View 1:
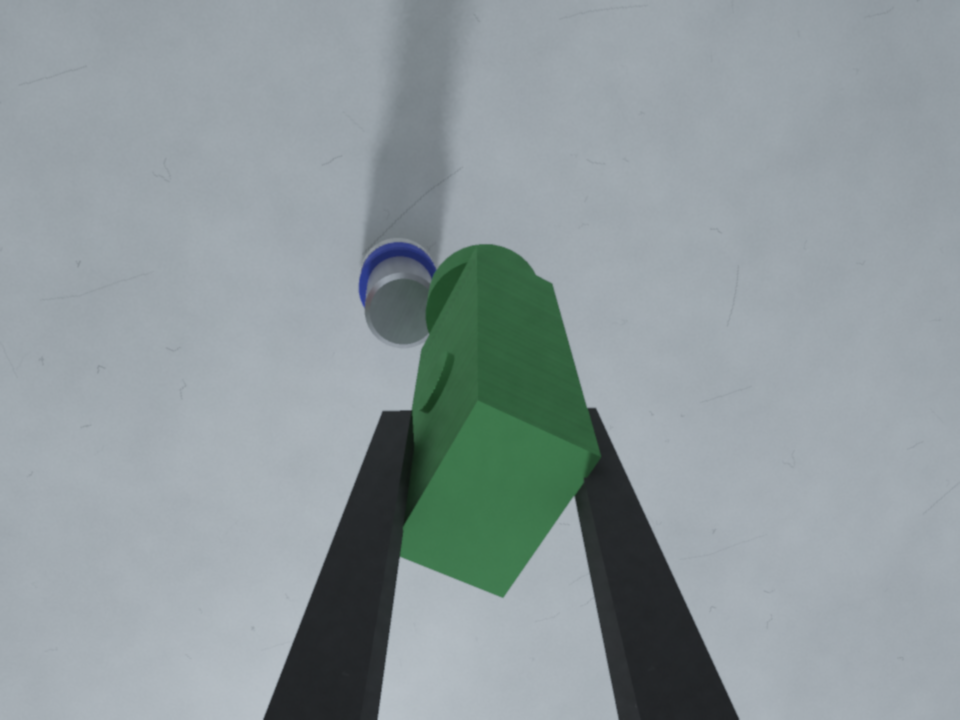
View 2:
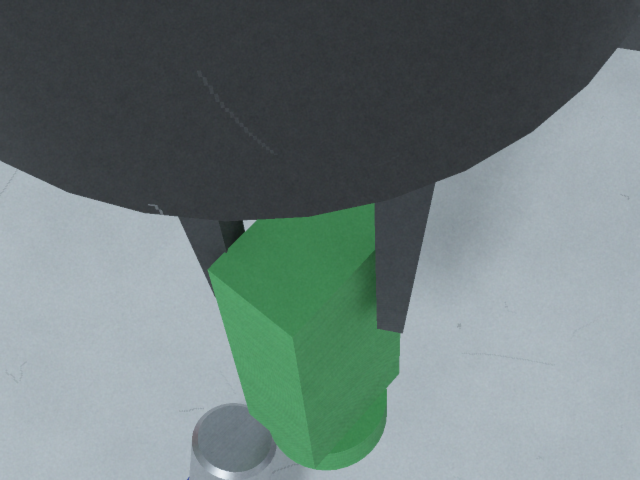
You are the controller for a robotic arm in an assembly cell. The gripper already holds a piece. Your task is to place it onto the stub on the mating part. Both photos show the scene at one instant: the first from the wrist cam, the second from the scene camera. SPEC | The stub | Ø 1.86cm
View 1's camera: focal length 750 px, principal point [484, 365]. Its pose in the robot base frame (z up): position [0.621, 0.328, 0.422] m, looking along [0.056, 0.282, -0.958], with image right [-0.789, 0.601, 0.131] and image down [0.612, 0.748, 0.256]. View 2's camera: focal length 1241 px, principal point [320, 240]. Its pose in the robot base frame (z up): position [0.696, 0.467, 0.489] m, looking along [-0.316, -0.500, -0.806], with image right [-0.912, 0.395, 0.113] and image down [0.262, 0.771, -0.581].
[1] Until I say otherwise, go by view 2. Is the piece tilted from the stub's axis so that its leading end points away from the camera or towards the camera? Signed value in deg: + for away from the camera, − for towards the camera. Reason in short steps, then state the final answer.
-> If it were straight, the piece would be seen about 29° from end-on
It's seen about 19° from end-on
Its tail end leans 29 - 19 = 10° towards the camera, so its leading end points away from the camera
=> 10
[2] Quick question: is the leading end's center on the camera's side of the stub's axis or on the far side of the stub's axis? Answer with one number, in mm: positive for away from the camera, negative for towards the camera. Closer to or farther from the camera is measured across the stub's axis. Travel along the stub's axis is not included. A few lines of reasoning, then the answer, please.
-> Leading end at [327, 412], stub at [234, 438]
Gap along the axis ≈ 12.8 mm
Pushed straight on, it lands at [320, 439]
Its miss has a component of 14.3 px away from the camera
Scale that way ≈ 4.13 px/mm
Offset = 14.3 / 4.13 = 3.5 mm
=> 3.5
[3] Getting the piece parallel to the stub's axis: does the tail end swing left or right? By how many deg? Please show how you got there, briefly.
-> Leading end at [327, 412]
50 mm back along its center line: [315, 317]
If it were straight, that would be at [360, 281]
The difference has a component of 37.9 px left
At about 5.65 px/mm, that's 37.9 / 5.65 = 6.7 mm
Its tail end leans asin(6.7 / 50) = 8° that way, so its leading end points right
=> Right, 8°
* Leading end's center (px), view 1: [484, 298]
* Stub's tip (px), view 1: [403, 311]
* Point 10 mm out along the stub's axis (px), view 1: [404, 320]
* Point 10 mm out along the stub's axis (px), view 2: [237, 416]
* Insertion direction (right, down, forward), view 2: [-0.11, 0.58, 0.81]
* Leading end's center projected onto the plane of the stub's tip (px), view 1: [477, 289]
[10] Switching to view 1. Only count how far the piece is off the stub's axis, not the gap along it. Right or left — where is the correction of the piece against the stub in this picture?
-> Left
